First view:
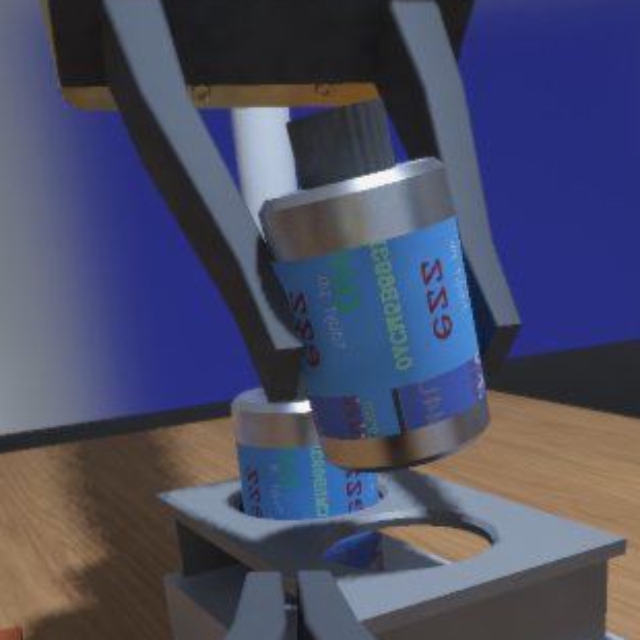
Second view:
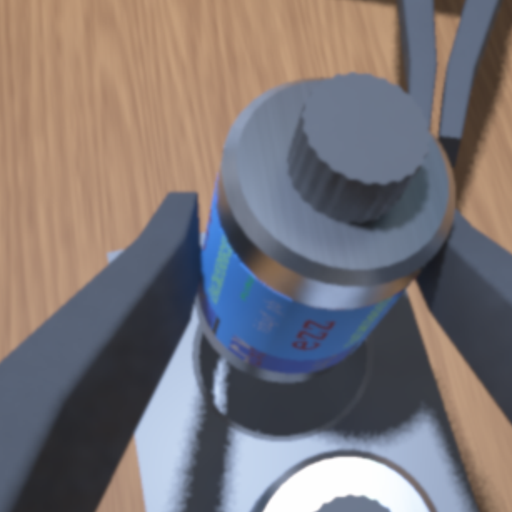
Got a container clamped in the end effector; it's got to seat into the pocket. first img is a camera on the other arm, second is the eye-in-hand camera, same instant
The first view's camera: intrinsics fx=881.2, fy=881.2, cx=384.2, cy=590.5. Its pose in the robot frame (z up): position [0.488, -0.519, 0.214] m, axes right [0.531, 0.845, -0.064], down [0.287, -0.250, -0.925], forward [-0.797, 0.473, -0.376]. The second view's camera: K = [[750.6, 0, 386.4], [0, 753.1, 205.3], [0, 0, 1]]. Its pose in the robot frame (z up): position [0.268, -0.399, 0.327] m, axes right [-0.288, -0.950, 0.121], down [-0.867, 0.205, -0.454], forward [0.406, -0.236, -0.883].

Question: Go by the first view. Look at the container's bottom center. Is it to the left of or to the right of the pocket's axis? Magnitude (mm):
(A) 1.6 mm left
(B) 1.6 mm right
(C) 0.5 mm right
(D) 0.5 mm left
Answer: B
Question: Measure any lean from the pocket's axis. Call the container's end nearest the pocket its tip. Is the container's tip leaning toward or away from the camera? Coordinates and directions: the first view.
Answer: It's leaning away from the camera.
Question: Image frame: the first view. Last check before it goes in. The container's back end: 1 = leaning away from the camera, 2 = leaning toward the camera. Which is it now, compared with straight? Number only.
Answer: 2
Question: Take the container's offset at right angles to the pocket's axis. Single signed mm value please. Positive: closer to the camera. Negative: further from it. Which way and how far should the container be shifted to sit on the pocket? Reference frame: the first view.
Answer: -4.0
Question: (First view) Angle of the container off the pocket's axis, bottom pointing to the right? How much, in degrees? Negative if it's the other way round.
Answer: 9.2
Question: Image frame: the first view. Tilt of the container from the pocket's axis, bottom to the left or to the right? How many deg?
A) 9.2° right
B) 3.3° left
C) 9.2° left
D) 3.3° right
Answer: A
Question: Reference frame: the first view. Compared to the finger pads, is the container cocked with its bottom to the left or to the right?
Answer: right
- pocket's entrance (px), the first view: [405, 537]
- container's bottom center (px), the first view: [407, 443]
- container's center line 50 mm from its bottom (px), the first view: [355, 207]
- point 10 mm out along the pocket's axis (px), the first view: [403, 497]
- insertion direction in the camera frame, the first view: [0.06, 0.92, 0.38]
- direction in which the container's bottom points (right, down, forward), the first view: [0.22, 0.87, 0.44]
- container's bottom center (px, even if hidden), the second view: [283, 298]
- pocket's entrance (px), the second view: [284, 348]
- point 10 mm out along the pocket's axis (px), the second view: [284, 336]
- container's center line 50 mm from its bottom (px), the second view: [338, 185]
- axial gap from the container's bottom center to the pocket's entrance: 23.7 mm
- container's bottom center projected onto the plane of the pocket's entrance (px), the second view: [283, 331]
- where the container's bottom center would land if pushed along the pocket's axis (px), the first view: [413, 542]
